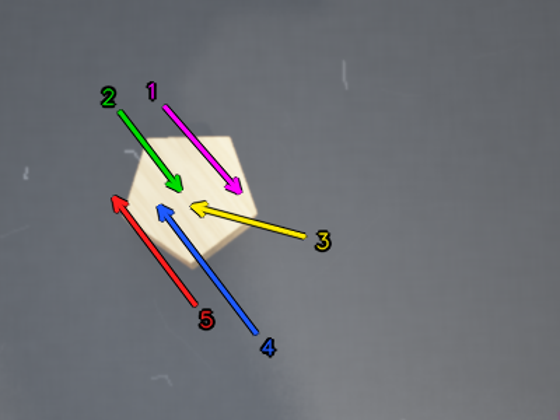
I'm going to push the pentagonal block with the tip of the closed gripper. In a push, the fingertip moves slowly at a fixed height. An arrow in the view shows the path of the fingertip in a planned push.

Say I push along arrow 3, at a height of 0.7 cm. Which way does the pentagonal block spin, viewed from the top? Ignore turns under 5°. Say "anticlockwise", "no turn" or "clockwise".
no turn
